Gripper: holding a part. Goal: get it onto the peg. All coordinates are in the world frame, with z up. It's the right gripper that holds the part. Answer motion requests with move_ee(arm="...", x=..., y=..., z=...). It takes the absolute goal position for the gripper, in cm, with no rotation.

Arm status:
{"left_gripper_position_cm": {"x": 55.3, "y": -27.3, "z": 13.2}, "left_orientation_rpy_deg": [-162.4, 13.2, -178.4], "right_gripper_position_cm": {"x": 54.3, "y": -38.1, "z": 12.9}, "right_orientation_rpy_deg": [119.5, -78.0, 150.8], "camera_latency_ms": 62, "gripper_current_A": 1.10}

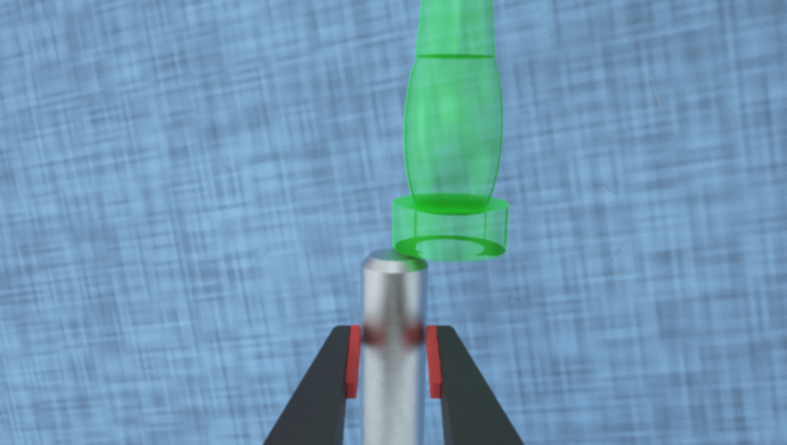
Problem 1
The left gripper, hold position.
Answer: move_ee(arm="left", x=55.3, y=-27.3, z=13.2)
